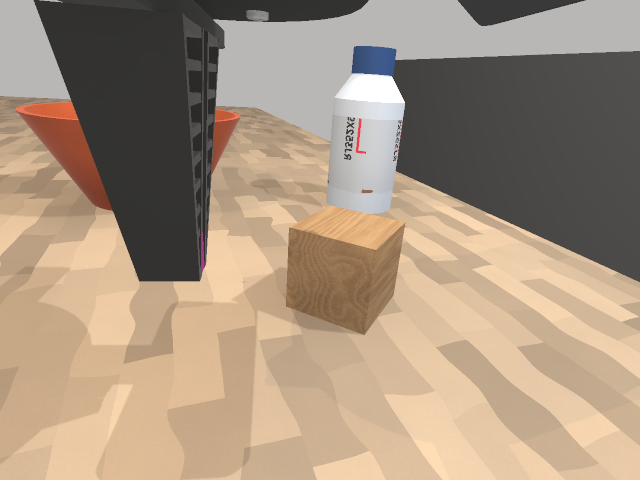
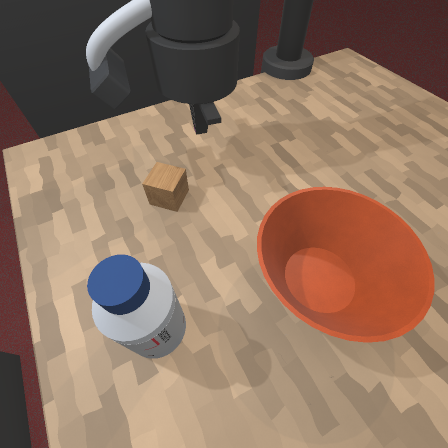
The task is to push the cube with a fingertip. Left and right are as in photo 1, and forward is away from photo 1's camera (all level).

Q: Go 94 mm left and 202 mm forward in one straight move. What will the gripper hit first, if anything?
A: The bowl
